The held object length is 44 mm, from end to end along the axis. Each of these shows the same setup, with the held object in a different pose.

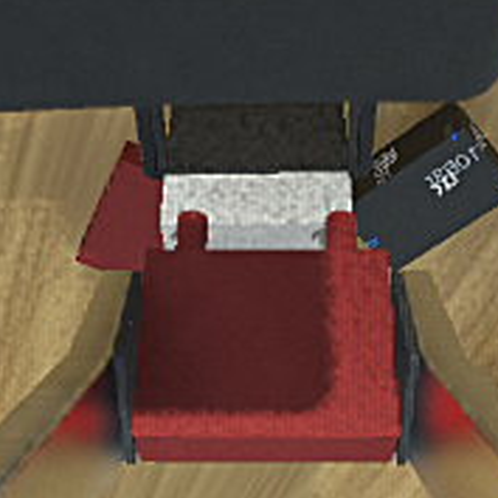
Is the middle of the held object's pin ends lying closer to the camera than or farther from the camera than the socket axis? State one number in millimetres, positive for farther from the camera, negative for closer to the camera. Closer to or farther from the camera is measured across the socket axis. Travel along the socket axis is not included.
-7.8

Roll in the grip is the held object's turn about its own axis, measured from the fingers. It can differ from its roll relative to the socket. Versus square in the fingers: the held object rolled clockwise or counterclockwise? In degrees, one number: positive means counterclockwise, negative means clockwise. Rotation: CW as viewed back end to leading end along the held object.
0

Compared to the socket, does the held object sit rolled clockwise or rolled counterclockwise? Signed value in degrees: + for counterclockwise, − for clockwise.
-1

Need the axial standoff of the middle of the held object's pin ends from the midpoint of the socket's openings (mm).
1.0 mm

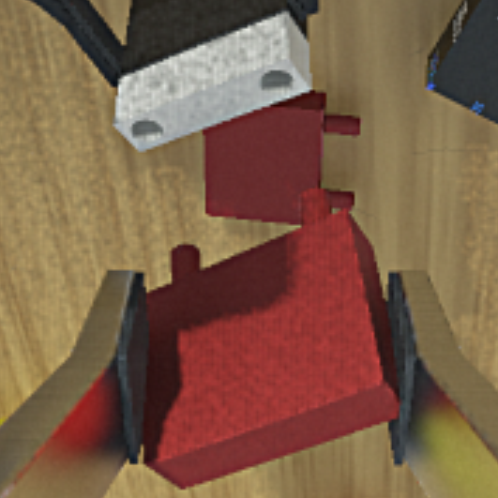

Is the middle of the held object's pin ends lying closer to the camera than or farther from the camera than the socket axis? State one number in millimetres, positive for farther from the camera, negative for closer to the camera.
16.3

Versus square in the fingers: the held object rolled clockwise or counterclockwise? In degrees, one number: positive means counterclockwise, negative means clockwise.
27

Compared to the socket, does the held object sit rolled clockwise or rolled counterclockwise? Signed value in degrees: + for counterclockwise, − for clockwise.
-1

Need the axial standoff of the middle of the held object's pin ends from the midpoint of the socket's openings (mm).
13.1 mm

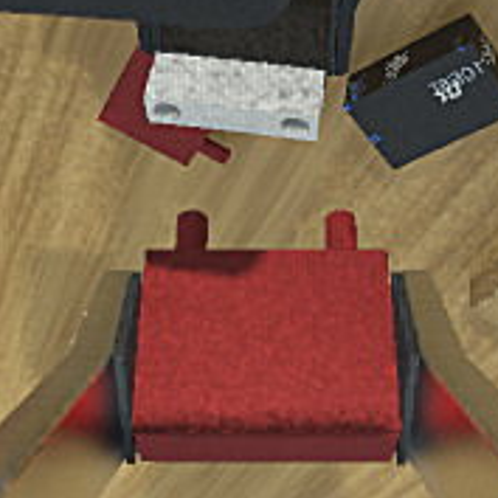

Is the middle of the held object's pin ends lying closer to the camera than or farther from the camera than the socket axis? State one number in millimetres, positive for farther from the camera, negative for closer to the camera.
-10.6

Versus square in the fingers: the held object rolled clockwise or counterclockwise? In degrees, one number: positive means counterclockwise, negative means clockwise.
0

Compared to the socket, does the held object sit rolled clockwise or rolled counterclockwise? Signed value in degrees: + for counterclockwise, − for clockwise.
0

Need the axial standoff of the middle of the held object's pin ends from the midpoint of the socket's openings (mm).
26.2 mm

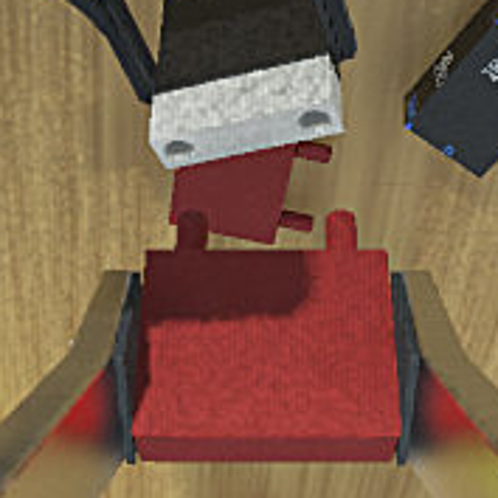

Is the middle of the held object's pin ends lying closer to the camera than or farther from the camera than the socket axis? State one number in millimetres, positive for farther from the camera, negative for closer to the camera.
4.9

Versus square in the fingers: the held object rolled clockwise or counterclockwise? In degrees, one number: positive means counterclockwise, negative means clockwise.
0

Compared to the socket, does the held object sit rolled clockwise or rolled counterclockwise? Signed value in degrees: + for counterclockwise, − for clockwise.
-18

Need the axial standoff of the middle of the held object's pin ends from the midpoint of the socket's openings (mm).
14.6 mm
